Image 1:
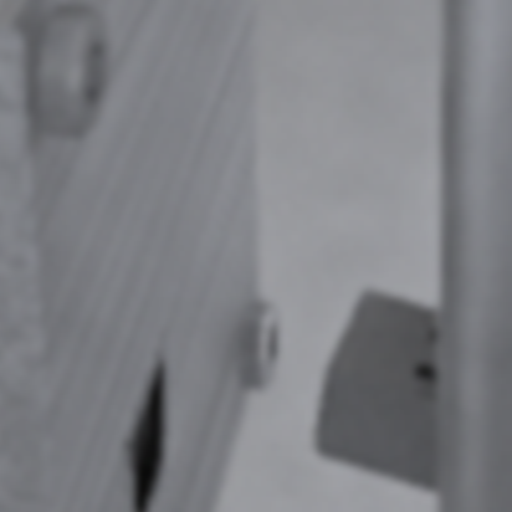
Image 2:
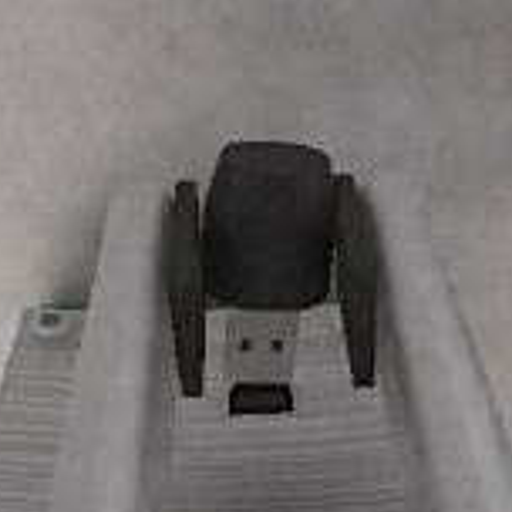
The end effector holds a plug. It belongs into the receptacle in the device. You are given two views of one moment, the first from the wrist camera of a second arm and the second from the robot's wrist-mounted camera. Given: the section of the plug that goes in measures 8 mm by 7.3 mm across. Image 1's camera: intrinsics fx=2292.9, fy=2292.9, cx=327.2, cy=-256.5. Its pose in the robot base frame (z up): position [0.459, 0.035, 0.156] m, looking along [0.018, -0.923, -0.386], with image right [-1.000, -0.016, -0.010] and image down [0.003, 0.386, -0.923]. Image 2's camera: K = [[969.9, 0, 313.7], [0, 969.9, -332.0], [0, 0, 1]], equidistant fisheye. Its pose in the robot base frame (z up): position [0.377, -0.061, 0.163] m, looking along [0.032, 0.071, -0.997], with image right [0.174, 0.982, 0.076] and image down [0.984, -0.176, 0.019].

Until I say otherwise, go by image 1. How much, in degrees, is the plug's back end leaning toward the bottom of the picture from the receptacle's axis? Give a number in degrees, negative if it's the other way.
12
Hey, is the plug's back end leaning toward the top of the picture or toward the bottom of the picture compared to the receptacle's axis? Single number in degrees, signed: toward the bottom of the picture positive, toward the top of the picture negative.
12
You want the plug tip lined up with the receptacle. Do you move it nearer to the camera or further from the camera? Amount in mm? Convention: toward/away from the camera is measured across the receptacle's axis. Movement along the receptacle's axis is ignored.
Further, 4.3 mm
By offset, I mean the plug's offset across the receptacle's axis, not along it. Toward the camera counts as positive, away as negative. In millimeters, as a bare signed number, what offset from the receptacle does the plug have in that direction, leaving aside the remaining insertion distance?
4.3
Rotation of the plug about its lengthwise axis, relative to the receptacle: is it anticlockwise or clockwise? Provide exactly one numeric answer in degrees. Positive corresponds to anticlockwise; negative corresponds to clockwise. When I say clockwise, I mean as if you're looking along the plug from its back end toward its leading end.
0
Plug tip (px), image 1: (336, 375)
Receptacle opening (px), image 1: (148, 448)
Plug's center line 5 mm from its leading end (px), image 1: (417, 401)
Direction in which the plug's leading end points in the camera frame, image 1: [-0.95, -0.24, 0.21]
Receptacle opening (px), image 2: (260, 395)
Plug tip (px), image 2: (256, 367)
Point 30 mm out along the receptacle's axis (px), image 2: (246, 220)
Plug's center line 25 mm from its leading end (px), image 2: (272, 189)
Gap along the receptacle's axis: 11.6 mm
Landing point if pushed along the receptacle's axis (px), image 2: (262, 429)
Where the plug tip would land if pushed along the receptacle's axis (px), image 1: (143, 357)
